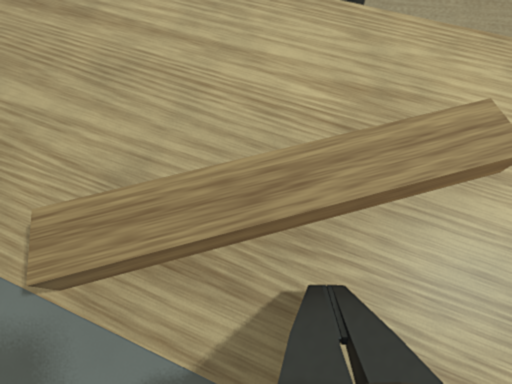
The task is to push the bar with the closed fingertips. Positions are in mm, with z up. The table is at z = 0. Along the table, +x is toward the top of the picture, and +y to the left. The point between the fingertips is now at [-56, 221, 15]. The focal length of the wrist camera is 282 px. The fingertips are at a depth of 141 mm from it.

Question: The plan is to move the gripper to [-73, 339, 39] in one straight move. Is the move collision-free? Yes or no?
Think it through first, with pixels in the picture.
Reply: Path of the gripper's tip: [325, 287] to [50, 327]
Height above the table: 15 mm to 39 mm
Nothing is in the way.
Answer: Yes
